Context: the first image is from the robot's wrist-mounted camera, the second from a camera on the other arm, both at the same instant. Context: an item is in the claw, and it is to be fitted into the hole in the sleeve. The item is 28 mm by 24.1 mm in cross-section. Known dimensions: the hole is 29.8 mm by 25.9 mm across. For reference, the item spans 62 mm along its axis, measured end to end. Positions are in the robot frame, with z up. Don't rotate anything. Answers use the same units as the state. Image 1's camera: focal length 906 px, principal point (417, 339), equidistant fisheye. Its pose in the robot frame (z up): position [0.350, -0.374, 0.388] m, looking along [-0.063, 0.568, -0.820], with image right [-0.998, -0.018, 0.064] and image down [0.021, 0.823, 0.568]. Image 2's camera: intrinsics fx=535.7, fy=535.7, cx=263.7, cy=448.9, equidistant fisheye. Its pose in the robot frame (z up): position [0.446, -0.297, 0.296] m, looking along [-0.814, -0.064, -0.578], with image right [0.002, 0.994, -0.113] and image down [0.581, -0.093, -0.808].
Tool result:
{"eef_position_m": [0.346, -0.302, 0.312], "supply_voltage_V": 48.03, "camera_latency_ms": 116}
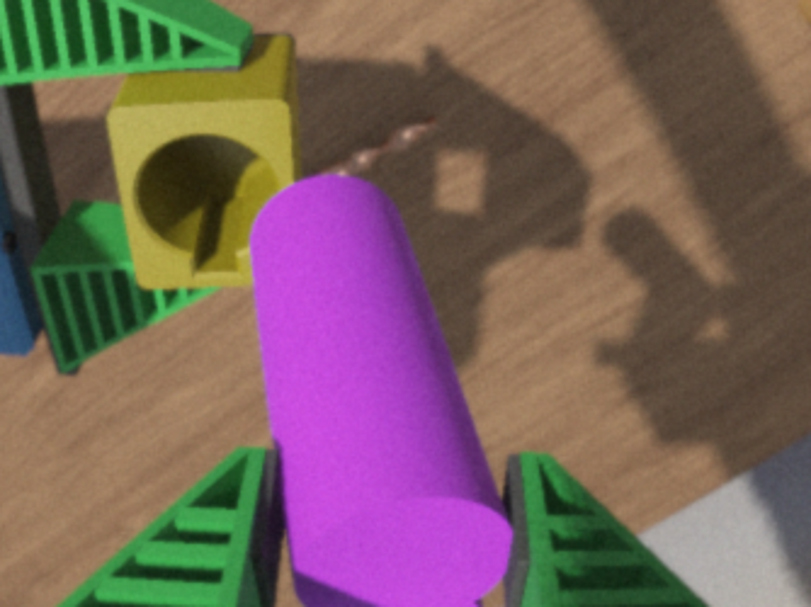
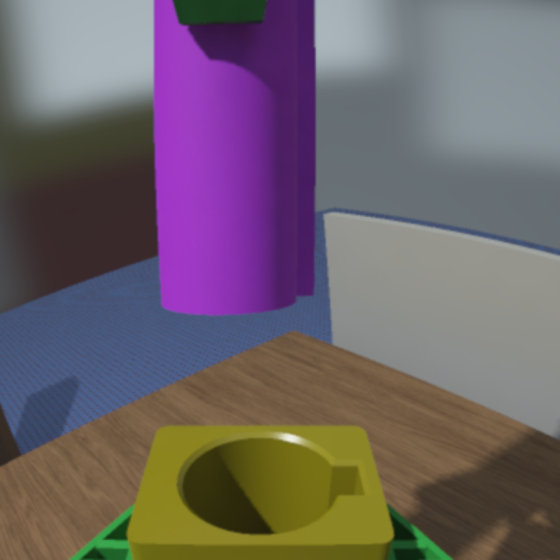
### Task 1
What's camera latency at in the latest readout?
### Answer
116 ms
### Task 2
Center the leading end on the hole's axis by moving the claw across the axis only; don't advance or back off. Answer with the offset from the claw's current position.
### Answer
[0.022, 0.006, 0.000]
